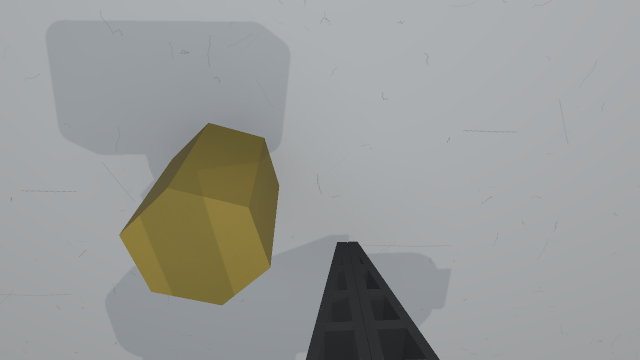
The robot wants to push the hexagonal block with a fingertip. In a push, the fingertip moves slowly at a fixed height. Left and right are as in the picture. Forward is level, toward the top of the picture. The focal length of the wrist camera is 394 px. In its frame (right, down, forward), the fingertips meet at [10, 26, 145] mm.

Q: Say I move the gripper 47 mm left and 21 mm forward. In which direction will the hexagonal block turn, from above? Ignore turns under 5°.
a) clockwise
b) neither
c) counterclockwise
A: a

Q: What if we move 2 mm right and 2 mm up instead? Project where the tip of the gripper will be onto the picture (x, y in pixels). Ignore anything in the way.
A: [353, 254]

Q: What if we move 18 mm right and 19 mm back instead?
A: [391, 288]

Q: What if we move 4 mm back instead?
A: [346, 259]
